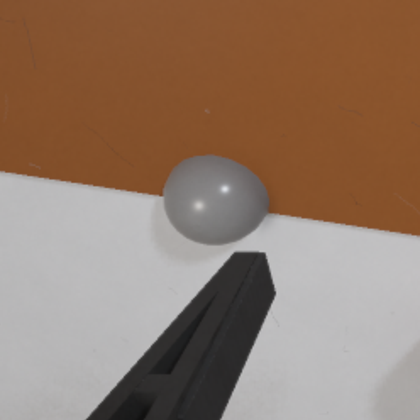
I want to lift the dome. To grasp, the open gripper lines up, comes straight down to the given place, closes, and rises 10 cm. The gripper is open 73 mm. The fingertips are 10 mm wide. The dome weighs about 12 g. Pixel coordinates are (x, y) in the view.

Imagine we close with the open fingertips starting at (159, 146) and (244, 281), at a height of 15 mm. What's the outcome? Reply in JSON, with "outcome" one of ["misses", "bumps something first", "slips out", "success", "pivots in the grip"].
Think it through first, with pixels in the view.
Way in: clear.
The fingers overlap it by 6 mm from their tips.
They meet a corner or a slope.
That's too steep for friction to hold.
Answer: {"outcome": "slips out"}
